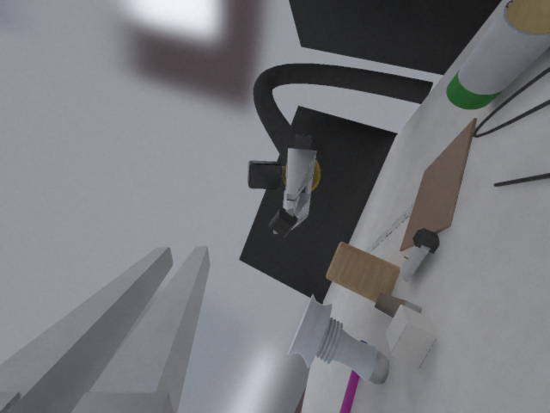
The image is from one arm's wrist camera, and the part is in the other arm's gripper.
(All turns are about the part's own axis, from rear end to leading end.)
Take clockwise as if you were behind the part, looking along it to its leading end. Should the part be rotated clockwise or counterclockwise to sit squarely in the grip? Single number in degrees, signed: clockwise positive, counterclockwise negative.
+29.6

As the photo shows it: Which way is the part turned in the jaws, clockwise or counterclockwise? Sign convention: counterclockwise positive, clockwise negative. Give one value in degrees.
-29.6
